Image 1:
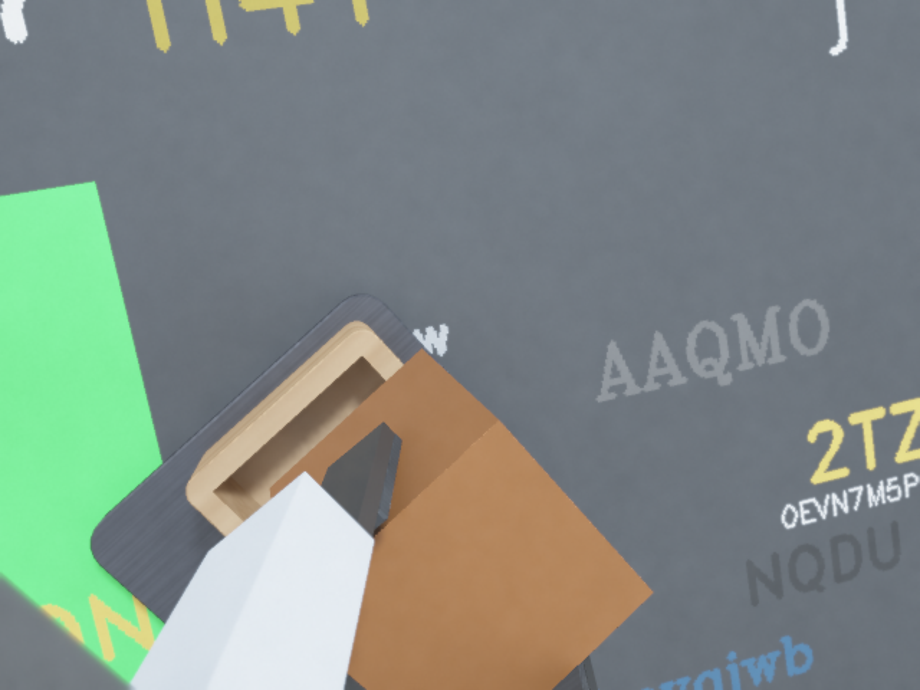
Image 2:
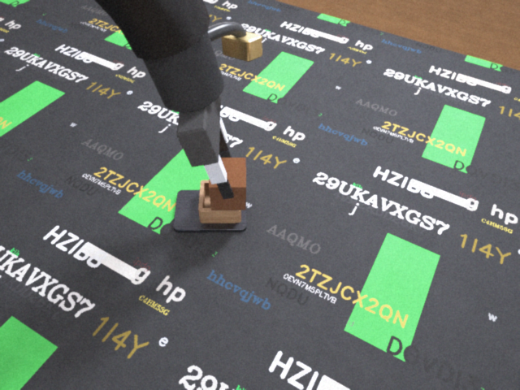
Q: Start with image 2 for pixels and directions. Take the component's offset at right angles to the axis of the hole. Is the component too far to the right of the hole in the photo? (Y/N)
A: Y

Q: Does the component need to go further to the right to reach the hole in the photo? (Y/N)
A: N

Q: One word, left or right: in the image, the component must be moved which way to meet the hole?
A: left

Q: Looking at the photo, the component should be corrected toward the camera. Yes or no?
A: No

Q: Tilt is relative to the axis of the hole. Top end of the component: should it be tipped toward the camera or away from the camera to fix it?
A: away
